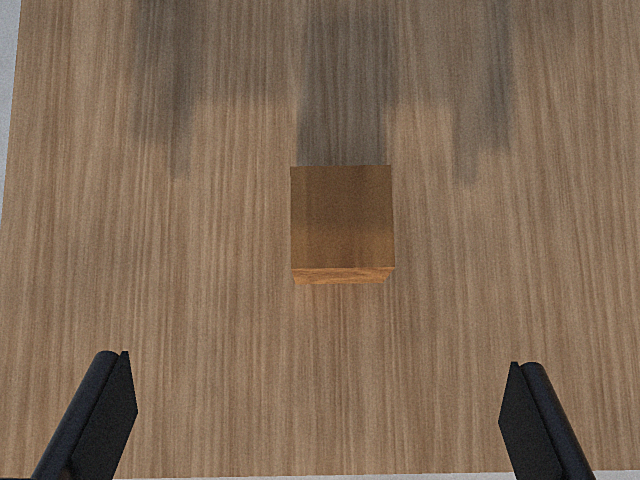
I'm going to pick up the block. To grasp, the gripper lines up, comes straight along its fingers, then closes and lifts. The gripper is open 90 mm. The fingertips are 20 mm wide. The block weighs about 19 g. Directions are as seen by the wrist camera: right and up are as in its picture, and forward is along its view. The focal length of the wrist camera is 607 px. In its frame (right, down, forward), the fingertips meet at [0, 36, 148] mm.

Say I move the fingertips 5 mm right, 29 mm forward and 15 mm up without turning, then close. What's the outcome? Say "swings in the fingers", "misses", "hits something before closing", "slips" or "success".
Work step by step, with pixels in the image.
Open fingertips: [180, 306] and [490, 314]
Their height above the table: 30 mm
Way in: clear.
Between the pads: nothing. They close 6 mm short of it.
Answer: misses

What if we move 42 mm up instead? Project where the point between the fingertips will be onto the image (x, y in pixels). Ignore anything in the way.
[318, 213]

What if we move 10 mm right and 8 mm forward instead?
[358, 379]

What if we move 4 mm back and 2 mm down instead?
[318, 399]
